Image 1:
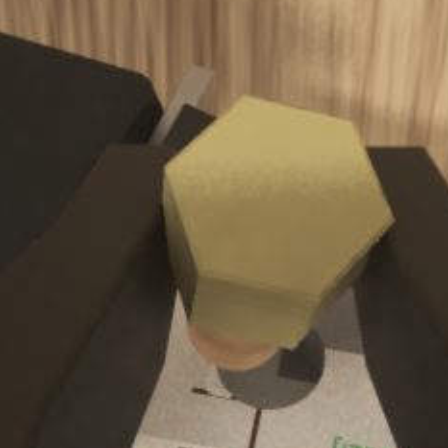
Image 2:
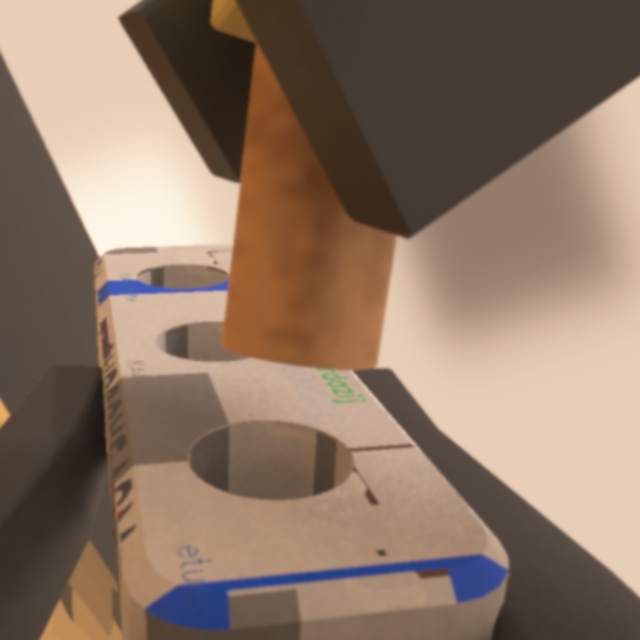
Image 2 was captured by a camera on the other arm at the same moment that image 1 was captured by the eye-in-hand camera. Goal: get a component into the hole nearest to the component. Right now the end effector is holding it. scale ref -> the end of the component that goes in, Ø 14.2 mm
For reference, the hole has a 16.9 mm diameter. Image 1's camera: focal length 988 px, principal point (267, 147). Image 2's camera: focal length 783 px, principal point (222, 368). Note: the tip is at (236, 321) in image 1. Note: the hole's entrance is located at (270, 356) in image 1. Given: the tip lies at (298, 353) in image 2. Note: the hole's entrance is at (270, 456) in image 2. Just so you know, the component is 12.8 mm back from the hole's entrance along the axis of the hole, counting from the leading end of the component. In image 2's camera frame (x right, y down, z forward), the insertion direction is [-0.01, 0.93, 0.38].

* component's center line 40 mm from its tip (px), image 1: (272, 214)
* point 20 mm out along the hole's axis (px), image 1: (267, 295)
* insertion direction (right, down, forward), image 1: [0.02, 0.59, 0.81]
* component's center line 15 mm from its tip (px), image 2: (321, 184)
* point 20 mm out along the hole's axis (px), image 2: (277, 264)
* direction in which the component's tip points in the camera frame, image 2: [-0.11, 0.98, 0.18]
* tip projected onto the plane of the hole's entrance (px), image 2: (292, 477)
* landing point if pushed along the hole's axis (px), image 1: (240, 358)
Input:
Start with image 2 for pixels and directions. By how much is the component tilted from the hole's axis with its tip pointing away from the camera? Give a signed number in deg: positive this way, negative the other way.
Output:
-12
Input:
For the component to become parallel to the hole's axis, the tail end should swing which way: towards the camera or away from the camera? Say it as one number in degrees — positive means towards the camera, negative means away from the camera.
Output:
+12
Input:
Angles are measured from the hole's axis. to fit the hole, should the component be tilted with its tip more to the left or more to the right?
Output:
right
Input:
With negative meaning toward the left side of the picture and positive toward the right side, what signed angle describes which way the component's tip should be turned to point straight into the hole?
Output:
+5°
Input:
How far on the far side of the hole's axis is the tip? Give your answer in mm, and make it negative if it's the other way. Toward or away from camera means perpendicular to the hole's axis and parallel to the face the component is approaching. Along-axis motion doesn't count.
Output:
-3.9
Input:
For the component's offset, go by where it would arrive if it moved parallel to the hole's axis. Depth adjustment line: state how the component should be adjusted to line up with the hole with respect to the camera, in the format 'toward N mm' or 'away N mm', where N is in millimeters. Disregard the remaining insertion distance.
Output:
away 3.9 mm
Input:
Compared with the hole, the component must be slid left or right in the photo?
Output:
Left
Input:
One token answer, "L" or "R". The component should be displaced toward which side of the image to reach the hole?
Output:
L
